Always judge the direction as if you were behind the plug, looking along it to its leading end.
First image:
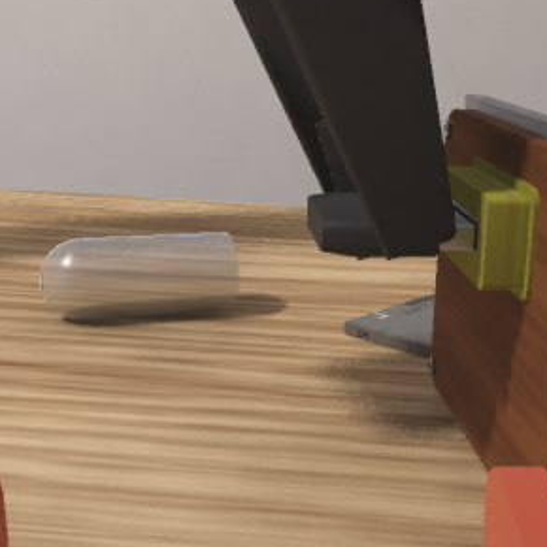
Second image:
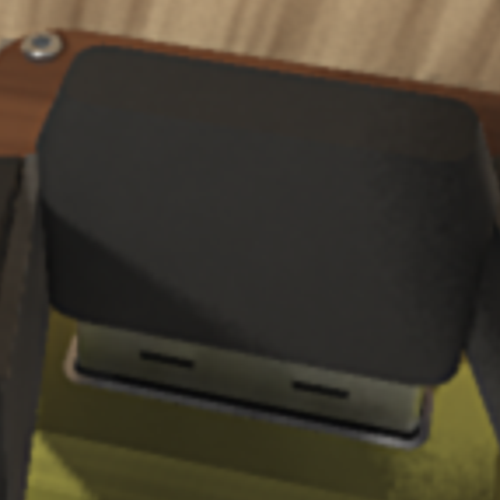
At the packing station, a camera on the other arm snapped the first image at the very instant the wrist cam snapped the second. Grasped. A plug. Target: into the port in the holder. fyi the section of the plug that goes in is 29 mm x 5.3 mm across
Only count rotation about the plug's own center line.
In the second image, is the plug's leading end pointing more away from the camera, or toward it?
away

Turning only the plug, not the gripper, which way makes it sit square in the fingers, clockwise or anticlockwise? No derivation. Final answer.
anticlockwise

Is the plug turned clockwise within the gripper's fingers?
yes
